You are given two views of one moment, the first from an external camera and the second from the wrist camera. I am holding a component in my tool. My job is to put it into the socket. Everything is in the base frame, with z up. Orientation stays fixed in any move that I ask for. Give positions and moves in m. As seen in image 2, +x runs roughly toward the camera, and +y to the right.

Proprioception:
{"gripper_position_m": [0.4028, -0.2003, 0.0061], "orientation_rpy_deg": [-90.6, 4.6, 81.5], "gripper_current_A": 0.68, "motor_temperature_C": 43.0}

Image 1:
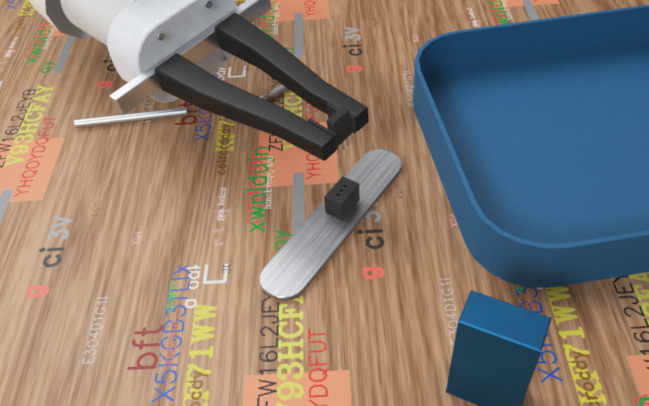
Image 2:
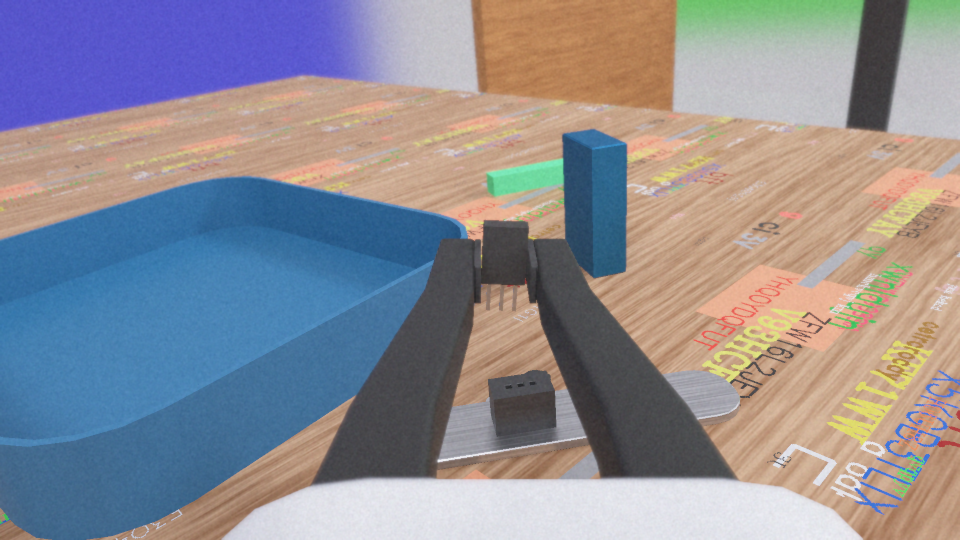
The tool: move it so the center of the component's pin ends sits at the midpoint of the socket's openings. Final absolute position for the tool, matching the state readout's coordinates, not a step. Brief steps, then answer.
Now at [0.4028, -0.2003, 0.0061]
Move by [-0.0005, 0.0041, -0.0252]
x: 0.4028 - 0.0005 = 0.4023
y: -0.2003 + 0.0041 = -0.1962
z: 0.0061 - 0.0252 = -0.0191
So: [0.4023, -0.1962, -0.0191]
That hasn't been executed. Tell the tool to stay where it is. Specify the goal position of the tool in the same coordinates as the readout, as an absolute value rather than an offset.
[0.4028, -0.2003, 0.0061]
